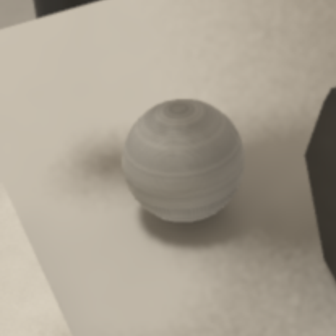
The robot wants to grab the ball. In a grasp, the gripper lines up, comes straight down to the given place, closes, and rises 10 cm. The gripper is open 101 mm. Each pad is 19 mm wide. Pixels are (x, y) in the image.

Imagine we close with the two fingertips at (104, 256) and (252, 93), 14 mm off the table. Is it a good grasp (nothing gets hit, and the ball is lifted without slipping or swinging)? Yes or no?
Yes
